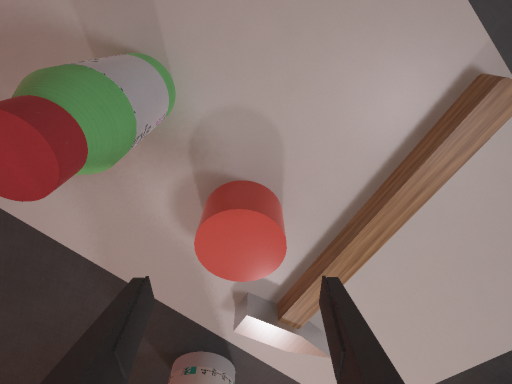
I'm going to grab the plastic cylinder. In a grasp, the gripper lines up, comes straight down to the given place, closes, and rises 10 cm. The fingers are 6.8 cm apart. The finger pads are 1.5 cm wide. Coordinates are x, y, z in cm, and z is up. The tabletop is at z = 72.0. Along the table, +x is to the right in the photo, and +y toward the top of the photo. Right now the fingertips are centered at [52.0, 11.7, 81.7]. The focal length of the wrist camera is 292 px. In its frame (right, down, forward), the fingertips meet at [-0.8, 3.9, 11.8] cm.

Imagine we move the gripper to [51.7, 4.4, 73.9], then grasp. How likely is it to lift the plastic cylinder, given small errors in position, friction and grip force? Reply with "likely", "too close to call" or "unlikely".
unlikely

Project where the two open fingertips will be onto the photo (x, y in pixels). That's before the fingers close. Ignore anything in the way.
[197, 278] and [287, 278]

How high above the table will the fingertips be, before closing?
1.9 cm

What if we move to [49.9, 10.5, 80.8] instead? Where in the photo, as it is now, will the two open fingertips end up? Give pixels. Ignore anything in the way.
[116, 292] and [265, 291]

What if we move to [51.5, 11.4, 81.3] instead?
[143, 286] and [303, 286]

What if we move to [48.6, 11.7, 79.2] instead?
[98, 249] and [239, 248]

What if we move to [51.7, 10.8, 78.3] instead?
[169, 252] and [300, 251]
